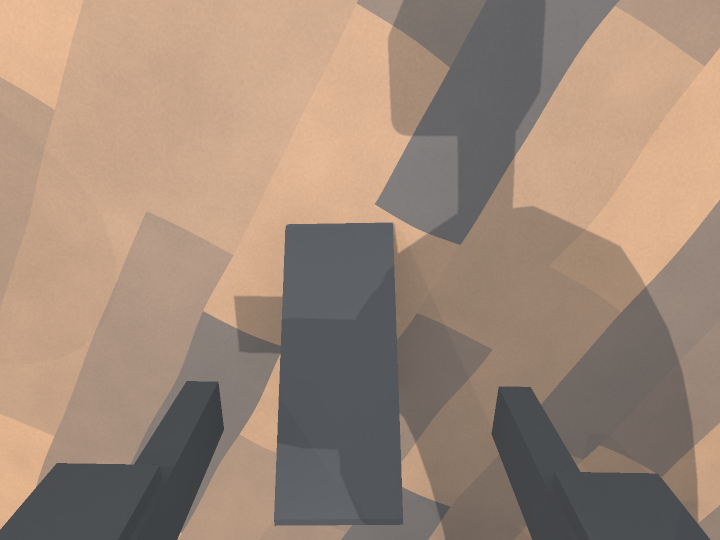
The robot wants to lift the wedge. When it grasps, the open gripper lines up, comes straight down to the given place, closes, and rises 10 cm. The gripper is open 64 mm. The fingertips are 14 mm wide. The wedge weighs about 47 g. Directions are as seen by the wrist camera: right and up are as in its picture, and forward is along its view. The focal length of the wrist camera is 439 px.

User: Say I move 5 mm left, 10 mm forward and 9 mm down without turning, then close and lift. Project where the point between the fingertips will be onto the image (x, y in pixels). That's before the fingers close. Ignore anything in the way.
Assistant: [337, 430]

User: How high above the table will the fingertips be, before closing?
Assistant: 35 mm

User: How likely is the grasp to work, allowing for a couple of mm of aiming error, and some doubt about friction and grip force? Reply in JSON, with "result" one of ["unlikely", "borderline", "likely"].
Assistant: {"result": "likely"}

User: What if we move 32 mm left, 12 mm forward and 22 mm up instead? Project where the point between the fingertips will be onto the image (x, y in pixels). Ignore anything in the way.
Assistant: [236, 307]

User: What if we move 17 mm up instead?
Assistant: [358, 332]

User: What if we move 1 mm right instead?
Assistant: [360, 405]
